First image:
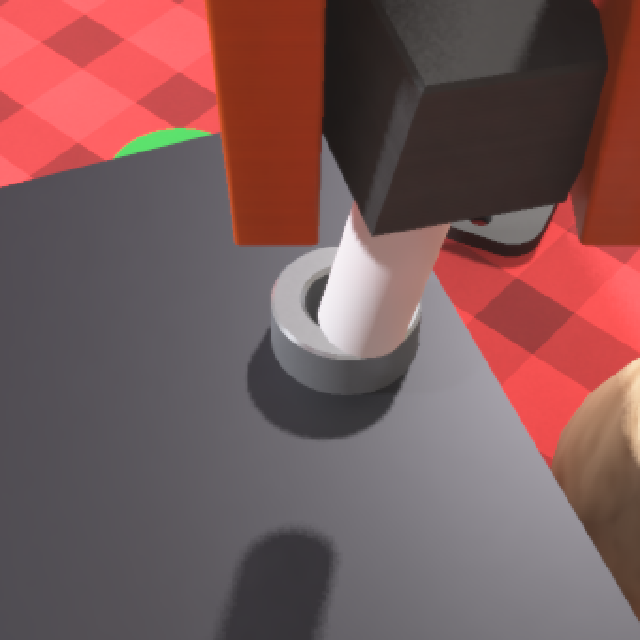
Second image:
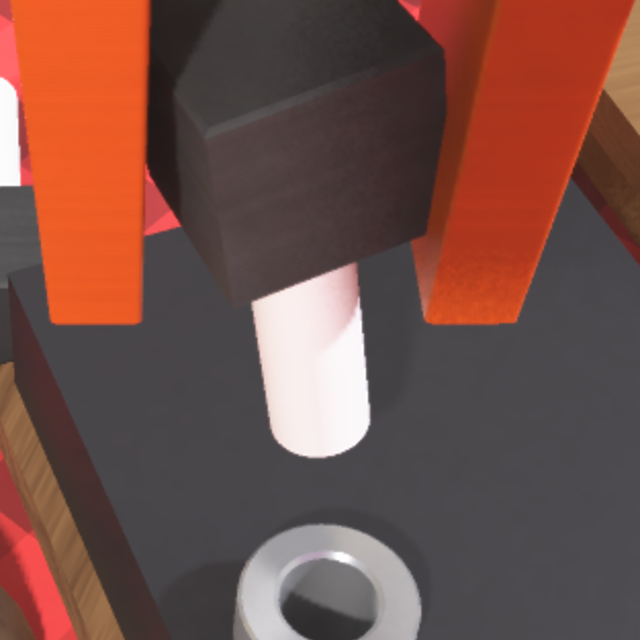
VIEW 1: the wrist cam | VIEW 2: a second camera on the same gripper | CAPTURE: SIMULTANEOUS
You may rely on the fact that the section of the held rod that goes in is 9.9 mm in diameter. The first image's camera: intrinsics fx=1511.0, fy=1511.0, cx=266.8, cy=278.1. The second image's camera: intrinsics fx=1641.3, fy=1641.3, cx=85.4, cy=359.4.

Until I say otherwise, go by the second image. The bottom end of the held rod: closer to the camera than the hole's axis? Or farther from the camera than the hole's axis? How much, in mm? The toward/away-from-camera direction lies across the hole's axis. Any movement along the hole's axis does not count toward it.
13 mm farther
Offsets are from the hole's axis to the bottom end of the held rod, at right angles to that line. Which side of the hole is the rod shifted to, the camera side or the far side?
The far side, 13 mm.
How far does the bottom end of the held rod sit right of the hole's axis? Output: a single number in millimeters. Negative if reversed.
-4
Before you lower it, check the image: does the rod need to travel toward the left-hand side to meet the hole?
No
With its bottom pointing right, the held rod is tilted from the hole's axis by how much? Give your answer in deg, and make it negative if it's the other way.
11
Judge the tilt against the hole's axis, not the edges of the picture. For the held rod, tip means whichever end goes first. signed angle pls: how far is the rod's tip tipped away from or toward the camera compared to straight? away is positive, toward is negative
-2°
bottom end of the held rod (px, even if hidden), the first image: x=361, y=322
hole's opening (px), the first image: x=346, y=298
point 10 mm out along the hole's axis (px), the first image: x=348, y=242
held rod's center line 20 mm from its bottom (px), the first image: x=404, y=206
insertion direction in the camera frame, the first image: [0.01, 0.67, 0.74]
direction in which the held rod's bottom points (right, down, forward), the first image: [-0.16, 0.60, 0.78]
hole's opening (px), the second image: x=329, y=598
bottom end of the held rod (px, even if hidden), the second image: x=320, y=422
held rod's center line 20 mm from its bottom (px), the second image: x=302, y=279
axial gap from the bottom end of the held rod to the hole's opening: 11 mm
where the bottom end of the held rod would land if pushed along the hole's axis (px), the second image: x=309, y=487
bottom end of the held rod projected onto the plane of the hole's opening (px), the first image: x=357, y=386
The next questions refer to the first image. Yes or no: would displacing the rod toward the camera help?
No
